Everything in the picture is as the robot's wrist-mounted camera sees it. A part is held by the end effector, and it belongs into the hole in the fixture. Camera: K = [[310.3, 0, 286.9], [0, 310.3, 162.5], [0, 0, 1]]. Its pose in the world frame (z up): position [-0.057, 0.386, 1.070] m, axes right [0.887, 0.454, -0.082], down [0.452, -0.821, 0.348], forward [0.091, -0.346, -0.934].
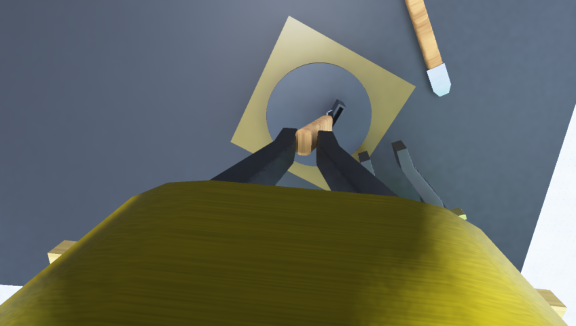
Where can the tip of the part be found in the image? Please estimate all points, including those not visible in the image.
[332, 119]
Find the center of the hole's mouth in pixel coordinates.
[335, 118]
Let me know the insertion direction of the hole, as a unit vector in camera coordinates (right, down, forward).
[0.08, -0.35, 0.93]
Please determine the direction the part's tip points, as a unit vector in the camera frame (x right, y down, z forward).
[0.28, -0.24, 0.93]
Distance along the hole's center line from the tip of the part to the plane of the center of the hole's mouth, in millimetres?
Can't tell exactly when looking along the axis: probably 0 to 18 mm. A look from the side would settle it.
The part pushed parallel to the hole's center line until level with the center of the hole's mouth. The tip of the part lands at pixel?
[332, 119]
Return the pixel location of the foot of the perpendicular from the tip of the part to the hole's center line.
[335, 118]
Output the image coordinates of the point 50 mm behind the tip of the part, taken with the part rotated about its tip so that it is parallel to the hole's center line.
[336, 134]
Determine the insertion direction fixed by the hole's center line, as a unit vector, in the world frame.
[0.00, 0.00, -1.00]
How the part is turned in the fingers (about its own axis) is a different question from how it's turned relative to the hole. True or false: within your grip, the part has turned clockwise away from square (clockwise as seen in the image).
False
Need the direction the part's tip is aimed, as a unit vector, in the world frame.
[0.23, 0.01, -0.97]
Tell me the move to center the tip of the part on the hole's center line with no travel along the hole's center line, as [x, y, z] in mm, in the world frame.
[1.5, 2.4, 0.0]
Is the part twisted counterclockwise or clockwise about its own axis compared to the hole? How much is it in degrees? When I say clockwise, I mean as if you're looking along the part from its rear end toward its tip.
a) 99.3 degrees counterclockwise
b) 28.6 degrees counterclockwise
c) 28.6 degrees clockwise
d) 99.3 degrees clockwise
b
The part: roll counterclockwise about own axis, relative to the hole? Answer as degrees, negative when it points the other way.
28.6
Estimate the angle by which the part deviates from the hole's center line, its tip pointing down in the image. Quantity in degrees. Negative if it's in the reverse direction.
5.5
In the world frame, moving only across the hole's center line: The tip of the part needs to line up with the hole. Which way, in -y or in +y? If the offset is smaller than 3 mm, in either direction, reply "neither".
neither
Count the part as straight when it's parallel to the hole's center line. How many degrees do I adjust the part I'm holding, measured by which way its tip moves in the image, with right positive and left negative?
-11.8°
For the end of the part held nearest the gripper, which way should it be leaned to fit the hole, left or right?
right
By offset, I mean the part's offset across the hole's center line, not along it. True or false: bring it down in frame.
False
